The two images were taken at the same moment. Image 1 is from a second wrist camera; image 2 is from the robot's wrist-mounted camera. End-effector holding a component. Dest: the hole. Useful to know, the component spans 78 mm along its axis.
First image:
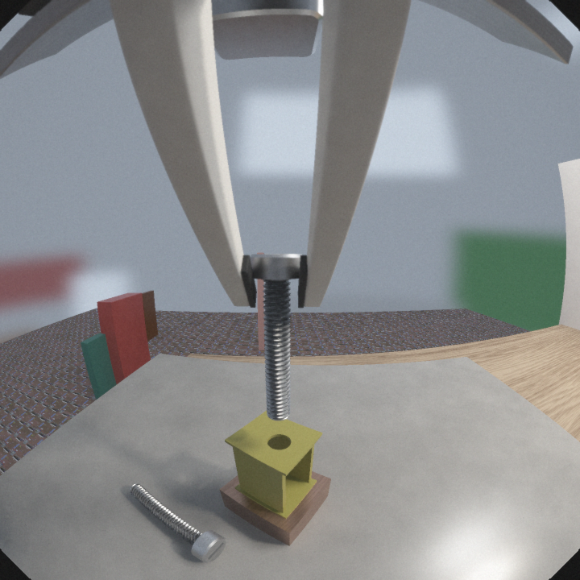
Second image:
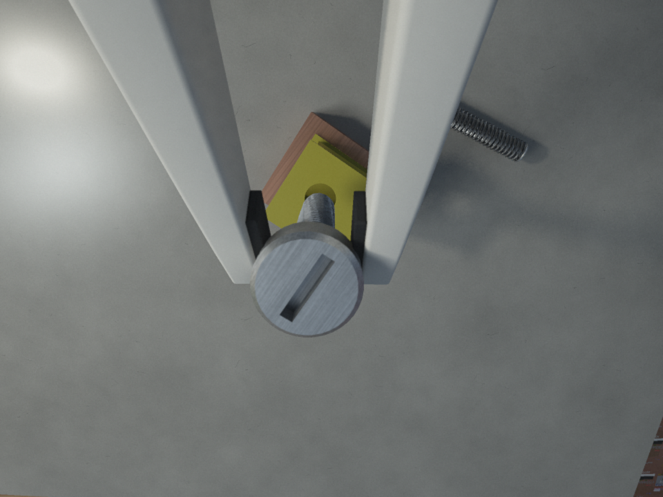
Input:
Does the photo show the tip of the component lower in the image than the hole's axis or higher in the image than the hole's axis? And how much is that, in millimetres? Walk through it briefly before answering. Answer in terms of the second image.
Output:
Leading end at (318, 208), hole at (320, 199)
Gap along the axis ≈ 20.6 mm
Pushed straight in, it lands at (320, 197)
Its miss has a component of 1.2 px up in the image
Scale that way ≈ 2.38 px/mm
Offset = 1.2 / 2.38 = 0.5 mm
Answer: higher, 0.5 mm

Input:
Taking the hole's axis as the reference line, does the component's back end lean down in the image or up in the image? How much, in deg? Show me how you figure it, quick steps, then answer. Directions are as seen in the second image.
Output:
Leading end at (318, 208)
50 mm back along its center line: (312, 247)
If it were straight, that would be at (312, 249)
The difference has a component of 2.1 px up in the image
At about 3.67 px/mm, that's 2.1 / 3.67 = 0.6 mm
Its back end leans asin(0.6 / 50) = 1° that way, so its leading end points down in the image
Answer: up, 1 degree
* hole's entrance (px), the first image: (279, 441)
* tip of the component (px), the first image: (278, 414)
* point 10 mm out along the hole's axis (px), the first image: (278, 428)
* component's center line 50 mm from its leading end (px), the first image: (277, 320)
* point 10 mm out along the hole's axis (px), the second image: (319, 204)
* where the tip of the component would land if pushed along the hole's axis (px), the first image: (279, 442)
